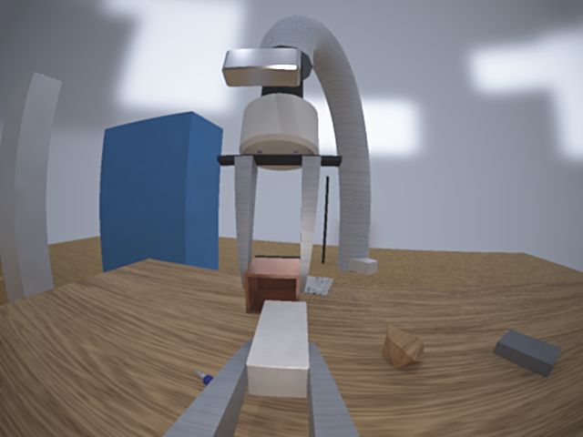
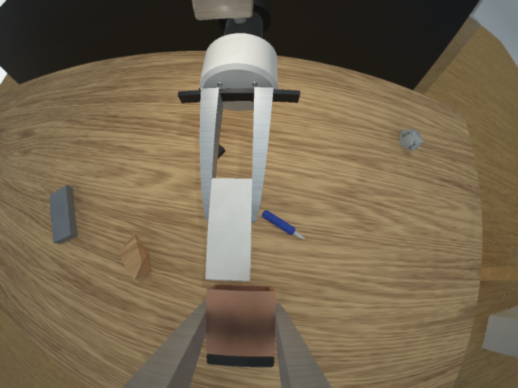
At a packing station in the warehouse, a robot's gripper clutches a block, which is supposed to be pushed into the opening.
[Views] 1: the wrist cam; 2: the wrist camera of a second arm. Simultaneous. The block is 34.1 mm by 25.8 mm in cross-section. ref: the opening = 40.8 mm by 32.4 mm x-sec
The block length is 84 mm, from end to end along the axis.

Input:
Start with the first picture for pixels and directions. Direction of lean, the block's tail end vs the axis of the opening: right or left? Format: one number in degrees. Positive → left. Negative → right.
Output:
0
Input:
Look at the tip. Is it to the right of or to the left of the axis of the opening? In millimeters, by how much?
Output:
right, 13.9 mm
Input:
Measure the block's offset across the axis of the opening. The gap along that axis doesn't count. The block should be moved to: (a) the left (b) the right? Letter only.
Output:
a
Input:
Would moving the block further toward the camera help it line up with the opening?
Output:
Yes
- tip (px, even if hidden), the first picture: x=285, y=314
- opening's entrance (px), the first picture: x=272, y=295
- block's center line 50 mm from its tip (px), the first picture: x=281, y=349
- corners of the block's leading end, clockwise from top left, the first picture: x=265, y=300, x=305, y=302, x=304, y=326, x=266, y=325
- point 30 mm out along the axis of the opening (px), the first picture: x=267, y=312
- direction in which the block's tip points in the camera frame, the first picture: [0.03, -0.13, 0.99]
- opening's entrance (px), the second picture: x=242, y=288
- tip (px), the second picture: x=229, y=279
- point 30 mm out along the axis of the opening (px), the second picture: x=243, y=249
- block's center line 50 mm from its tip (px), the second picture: x=231, y=220
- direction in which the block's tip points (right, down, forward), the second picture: [-0.02, 0.95, -0.31]
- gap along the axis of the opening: 4.9 mm
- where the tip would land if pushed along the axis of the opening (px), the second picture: x=229, y=285
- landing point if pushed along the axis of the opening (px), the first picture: x=285, y=311
